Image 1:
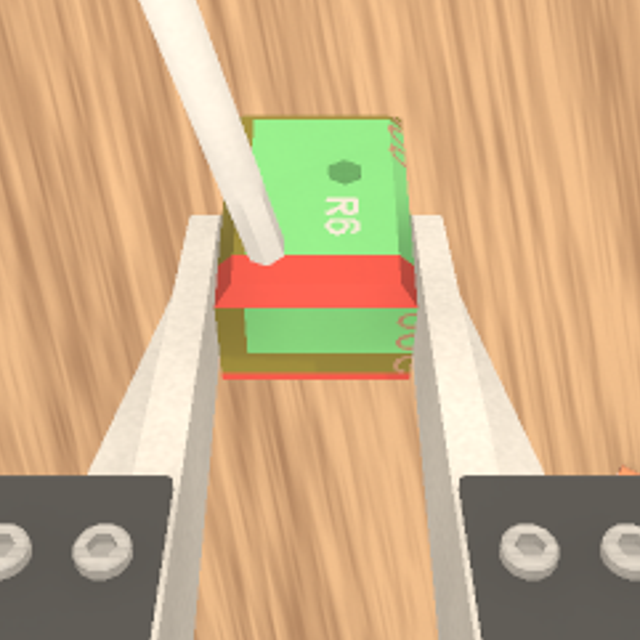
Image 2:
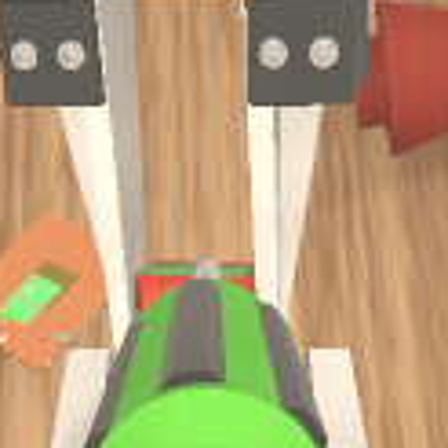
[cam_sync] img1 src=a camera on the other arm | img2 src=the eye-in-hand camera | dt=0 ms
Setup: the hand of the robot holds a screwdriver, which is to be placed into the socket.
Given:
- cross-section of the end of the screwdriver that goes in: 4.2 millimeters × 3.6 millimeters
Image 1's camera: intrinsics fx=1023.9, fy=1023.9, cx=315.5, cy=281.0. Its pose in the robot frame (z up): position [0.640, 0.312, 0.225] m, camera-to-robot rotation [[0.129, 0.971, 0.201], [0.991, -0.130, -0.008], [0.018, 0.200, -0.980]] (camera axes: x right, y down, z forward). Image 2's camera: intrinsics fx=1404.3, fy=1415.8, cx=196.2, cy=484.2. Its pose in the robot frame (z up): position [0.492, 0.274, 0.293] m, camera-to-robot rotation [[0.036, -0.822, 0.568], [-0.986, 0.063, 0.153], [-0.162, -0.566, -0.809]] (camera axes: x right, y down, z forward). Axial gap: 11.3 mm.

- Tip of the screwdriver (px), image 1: (268, 252)
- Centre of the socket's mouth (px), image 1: (344, 172)
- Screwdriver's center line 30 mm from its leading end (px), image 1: (176, 22)
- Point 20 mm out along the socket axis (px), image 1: (348, 40)
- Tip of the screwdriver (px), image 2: (208, 269)
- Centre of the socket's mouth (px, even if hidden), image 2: (177, 390)
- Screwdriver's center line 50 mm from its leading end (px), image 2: (208, 310)
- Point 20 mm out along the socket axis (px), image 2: (150, 420)
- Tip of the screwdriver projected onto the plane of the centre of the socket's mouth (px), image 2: (221, 258)
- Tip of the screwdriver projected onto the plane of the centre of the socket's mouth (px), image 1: (271, 320)
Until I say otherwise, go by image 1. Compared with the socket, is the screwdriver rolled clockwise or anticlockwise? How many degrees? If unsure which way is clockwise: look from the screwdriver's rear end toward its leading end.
Hard to tell from this view: probably between 11 degrees clockwise and 18 degrees anticlockwise. I'd look again from closer, or from another side.
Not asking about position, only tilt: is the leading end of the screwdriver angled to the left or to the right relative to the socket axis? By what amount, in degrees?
Right, 12 degrees
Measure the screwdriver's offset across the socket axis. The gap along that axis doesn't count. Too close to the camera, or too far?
Too close.
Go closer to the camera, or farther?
Farther.
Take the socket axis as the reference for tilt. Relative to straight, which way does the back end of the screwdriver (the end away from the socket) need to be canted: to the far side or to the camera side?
Far side
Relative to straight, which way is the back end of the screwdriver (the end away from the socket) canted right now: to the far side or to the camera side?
Camera side
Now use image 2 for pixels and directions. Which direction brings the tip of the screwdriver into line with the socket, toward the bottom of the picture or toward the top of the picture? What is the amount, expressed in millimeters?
Down, 24.6 mm
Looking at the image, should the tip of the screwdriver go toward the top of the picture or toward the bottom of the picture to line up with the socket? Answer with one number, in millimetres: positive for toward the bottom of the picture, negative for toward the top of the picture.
24.6
